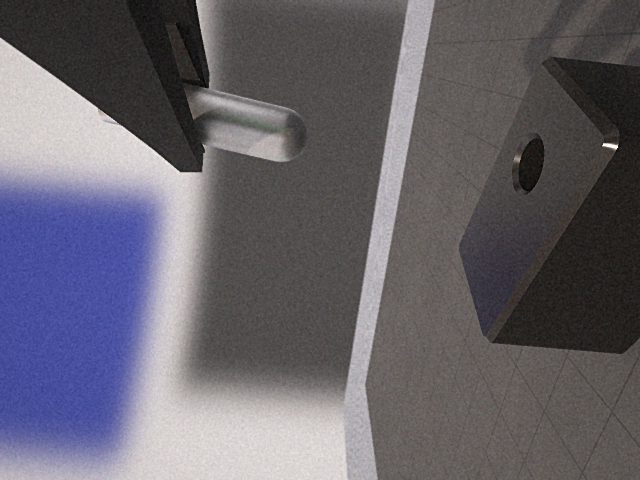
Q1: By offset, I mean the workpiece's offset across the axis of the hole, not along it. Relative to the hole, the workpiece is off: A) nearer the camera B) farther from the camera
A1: A

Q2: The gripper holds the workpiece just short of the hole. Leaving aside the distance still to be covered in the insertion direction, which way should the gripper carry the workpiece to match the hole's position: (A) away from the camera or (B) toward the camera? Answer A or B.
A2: A

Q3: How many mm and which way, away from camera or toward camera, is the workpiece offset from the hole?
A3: 3 mm toward the camera.

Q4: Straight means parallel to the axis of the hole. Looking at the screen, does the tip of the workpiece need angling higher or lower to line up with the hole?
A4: Higher
